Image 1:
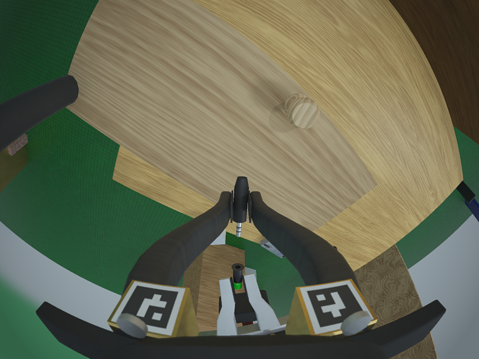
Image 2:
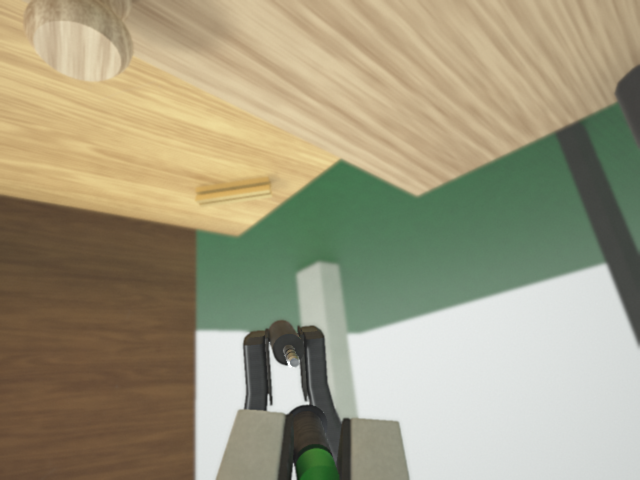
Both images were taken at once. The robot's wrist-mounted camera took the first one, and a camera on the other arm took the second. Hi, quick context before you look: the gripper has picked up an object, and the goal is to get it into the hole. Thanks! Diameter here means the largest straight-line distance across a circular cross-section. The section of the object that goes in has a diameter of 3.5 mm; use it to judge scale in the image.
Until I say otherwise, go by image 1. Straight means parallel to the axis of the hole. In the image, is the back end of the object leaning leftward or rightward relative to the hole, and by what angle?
Rightward, 3°
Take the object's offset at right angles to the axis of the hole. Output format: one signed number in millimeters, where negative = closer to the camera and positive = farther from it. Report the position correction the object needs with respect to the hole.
-6.7
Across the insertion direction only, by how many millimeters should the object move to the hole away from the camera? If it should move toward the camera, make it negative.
-6.7 mm
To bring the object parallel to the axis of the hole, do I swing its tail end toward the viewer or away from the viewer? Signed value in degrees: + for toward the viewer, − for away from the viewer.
-1
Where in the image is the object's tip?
[238, 236]
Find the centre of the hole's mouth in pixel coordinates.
[237, 267]
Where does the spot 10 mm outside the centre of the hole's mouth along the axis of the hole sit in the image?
[237, 257]
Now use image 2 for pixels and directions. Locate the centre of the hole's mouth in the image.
[305, 426]
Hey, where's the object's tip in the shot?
[294, 362]
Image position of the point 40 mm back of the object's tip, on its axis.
[280, 332]
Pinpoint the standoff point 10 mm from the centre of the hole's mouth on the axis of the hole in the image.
[301, 408]
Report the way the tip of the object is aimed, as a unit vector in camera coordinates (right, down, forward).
[0.18, -0.01, -0.98]
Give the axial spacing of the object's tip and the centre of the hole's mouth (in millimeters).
25.0 mm
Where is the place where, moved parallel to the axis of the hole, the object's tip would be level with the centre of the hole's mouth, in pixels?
[303, 396]
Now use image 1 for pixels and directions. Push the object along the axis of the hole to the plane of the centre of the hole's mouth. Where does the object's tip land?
[237, 261]
